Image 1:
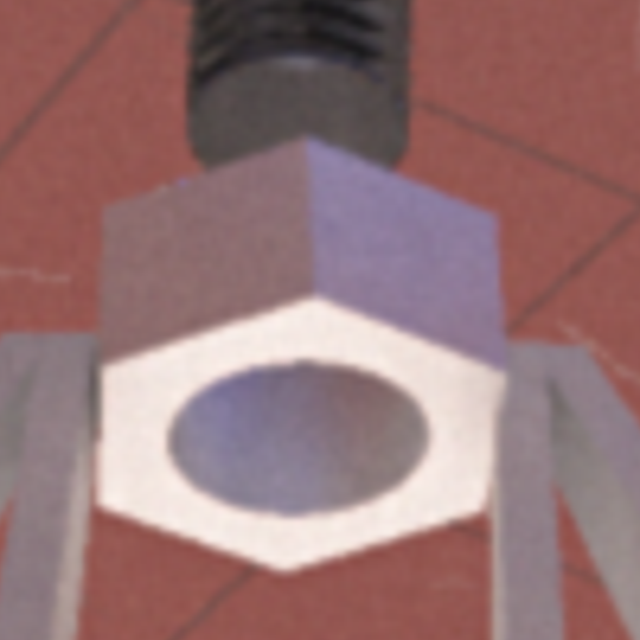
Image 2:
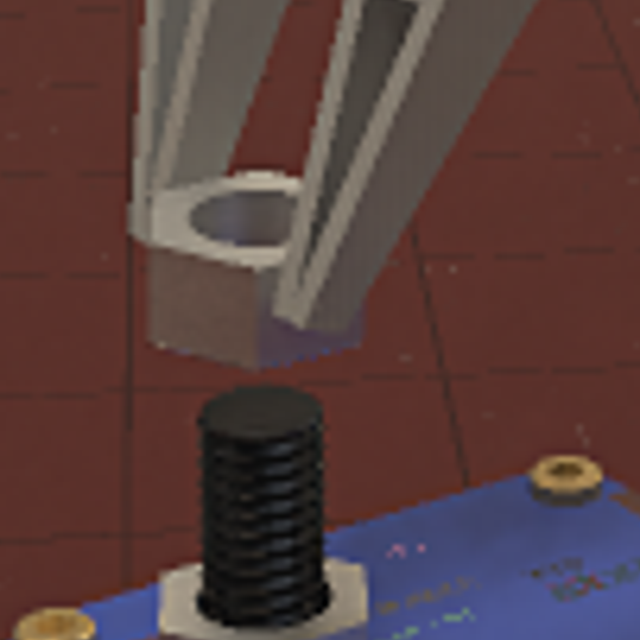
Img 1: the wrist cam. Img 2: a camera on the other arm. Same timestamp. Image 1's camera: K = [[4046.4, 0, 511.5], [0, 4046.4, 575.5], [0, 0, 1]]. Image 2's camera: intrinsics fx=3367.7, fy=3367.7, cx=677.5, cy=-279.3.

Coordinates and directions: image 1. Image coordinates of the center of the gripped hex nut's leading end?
[292, 277]
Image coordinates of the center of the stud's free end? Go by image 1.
[297, 137]
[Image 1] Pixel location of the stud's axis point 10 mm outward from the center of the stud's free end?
[291, 321]
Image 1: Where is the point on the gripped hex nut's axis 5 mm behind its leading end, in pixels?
[296, 372]
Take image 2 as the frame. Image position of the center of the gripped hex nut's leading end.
[256, 319]
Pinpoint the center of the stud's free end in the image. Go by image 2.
[261, 408]
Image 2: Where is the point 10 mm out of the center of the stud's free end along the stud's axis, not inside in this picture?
[259, 287]
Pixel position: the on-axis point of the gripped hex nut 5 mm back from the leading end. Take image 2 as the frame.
[257, 260]
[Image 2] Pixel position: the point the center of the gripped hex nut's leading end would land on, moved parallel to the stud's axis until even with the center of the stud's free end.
[258, 409]
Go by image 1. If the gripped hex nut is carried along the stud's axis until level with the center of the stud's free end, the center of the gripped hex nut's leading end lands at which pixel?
[297, 141]
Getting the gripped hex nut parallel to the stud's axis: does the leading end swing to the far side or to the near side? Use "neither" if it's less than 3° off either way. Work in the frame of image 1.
neither
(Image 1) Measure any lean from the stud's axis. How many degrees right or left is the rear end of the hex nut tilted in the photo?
3° right.
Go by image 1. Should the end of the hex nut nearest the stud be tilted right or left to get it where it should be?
right
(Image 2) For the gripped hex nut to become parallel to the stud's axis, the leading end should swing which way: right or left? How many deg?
right, 2°
